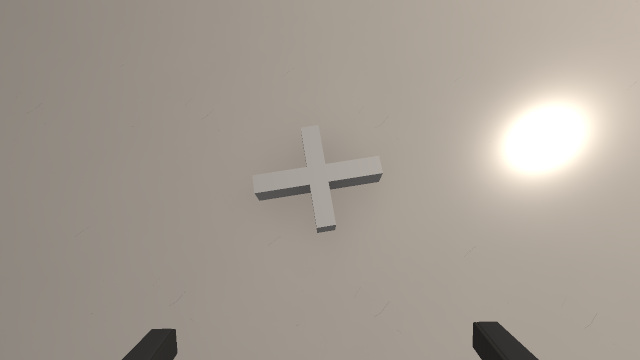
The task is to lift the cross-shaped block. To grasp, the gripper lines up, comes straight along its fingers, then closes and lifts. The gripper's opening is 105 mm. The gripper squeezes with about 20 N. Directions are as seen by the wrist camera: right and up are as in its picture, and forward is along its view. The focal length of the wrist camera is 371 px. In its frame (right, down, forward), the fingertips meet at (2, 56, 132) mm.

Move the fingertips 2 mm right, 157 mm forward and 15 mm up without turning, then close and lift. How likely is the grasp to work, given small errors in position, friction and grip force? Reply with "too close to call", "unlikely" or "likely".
too close to call
